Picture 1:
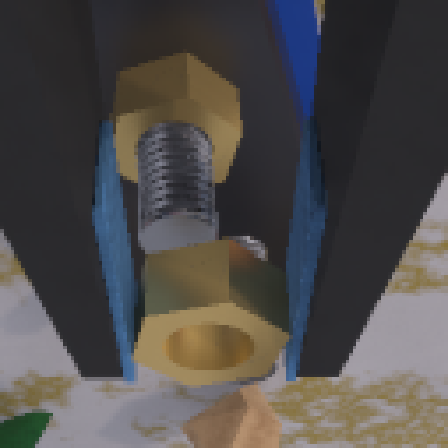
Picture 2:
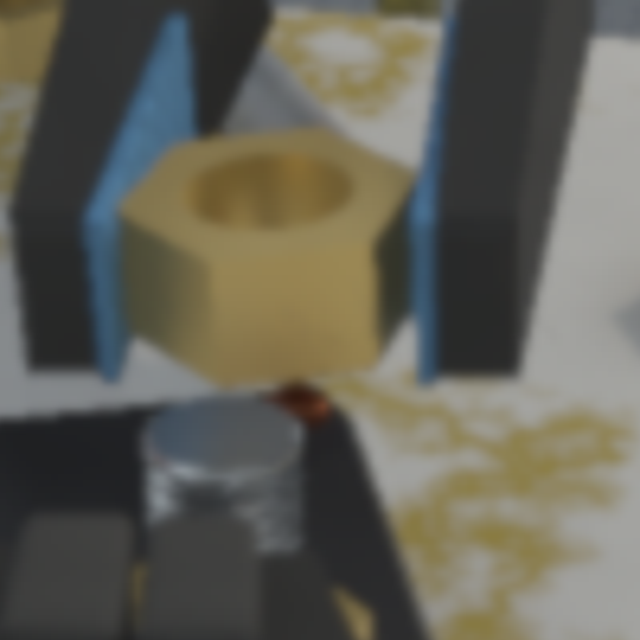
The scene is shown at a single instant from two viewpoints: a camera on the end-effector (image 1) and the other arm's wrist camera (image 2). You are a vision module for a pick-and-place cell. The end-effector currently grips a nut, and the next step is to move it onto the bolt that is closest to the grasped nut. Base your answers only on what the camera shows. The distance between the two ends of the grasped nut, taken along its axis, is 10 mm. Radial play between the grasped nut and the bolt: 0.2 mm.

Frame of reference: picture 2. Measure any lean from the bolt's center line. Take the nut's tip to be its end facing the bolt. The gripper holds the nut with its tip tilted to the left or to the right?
The tip is tilted to the right.
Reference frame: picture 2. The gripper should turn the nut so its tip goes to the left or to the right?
So the tip goes to the left.
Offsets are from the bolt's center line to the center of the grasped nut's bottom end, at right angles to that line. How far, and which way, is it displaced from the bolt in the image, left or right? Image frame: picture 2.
4 mm right
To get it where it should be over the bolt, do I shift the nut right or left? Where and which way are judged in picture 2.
left
